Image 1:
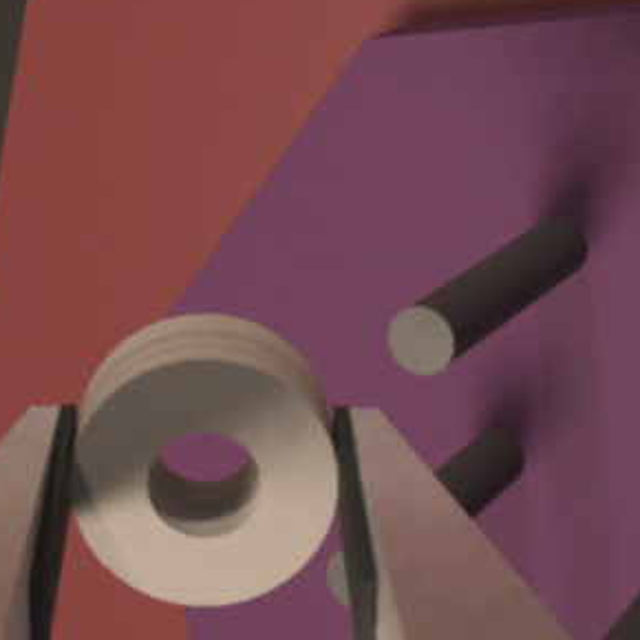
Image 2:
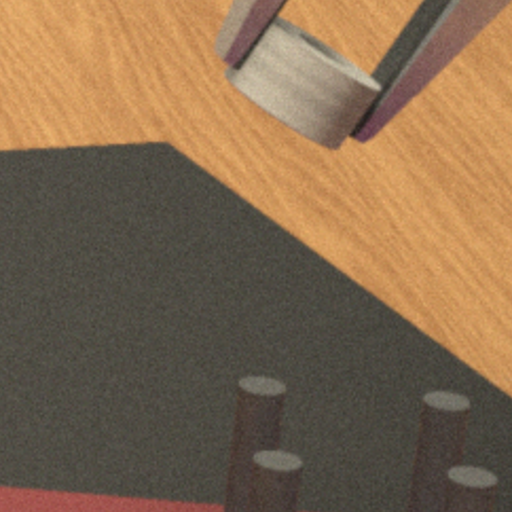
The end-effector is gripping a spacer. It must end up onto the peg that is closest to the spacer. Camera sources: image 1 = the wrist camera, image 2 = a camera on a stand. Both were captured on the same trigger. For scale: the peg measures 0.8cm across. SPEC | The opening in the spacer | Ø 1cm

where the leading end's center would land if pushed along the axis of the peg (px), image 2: (247, 375)
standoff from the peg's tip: 48.4 mm
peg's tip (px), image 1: (420, 341)
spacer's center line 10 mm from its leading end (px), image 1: (204, 473)
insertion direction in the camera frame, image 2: [-0.07, 0.94, 0.35]
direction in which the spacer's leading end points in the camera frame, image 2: [-0.53, 0.81, 0.24]
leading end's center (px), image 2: (280, 111)
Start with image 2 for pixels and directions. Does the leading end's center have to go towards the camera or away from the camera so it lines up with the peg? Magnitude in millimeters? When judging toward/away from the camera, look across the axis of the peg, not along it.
towards, 4.0 mm
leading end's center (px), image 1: (204, 432)
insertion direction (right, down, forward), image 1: [0.48, -0.28, 0.83]
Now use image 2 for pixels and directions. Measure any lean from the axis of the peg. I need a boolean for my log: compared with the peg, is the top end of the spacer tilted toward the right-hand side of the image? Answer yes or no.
yes
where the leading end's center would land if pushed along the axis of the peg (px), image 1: (412, 299)
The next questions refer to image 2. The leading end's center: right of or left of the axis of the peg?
left
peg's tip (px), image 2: (262, 385)
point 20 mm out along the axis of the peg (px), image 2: (275, 278)
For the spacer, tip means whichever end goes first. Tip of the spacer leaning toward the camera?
Yes
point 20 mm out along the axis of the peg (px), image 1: (345, 392)
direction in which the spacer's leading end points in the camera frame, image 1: [0.00, -0.34, 0.94]
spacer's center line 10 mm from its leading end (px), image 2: (314, 63)
